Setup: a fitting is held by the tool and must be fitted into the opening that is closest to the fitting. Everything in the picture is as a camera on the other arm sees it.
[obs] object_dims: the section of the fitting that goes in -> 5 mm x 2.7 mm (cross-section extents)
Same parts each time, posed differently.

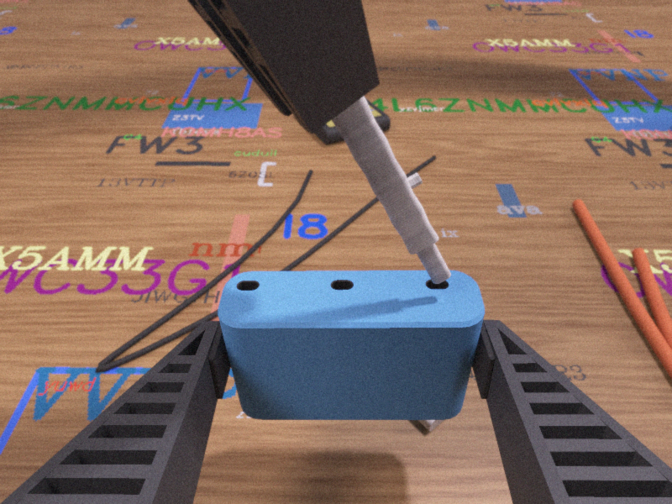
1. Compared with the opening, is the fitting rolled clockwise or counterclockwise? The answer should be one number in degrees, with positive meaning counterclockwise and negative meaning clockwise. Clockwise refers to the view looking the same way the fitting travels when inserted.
+13

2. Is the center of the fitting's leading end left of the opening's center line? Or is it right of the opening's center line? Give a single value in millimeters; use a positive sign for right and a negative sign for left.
+1

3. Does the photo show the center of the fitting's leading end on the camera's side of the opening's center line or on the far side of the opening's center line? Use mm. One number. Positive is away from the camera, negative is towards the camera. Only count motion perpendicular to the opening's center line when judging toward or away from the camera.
-4

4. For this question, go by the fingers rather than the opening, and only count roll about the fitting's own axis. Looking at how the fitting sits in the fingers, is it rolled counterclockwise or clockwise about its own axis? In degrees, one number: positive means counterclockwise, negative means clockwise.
-13

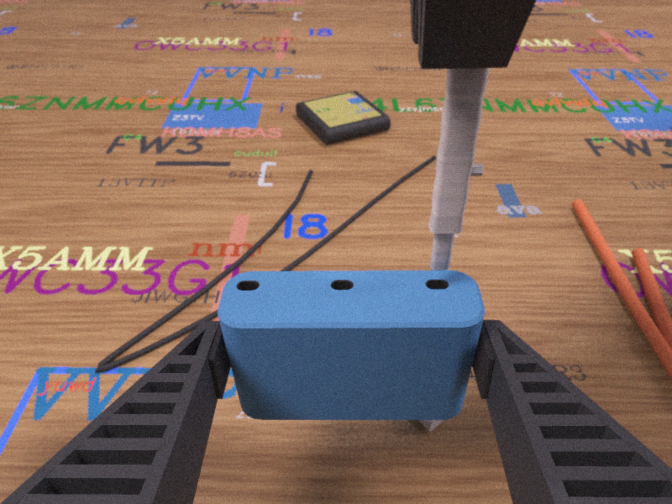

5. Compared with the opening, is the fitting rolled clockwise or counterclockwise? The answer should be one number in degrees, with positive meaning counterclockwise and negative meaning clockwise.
0

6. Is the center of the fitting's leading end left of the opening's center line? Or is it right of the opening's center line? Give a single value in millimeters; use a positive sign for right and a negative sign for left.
0

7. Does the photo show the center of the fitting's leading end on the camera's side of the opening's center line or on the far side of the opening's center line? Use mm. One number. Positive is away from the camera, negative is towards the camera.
0

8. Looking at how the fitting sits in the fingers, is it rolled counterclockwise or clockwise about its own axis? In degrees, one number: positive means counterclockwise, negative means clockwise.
0

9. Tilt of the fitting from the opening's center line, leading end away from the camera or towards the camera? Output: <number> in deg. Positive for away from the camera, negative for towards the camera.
0

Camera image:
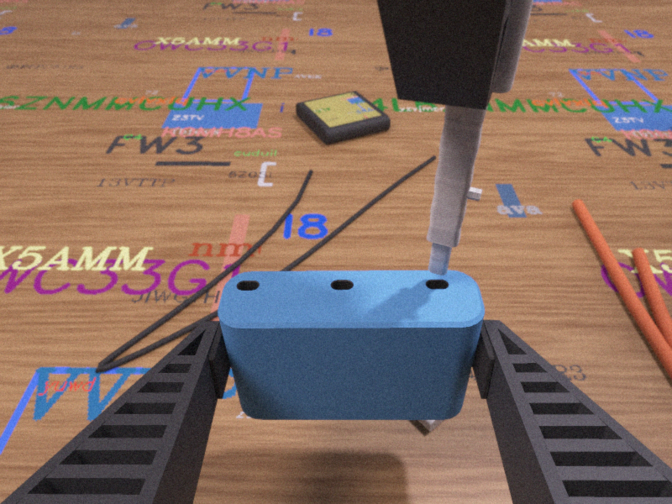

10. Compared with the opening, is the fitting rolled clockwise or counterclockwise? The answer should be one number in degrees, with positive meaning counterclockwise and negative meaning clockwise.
-21

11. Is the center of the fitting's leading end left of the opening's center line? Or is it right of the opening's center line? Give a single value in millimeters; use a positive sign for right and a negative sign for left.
0

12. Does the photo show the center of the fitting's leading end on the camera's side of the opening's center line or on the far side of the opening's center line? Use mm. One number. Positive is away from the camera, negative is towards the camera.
+1

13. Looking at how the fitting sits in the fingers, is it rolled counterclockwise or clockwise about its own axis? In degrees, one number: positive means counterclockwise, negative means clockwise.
0

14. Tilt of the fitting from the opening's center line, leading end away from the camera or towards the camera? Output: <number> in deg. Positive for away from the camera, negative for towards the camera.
+9
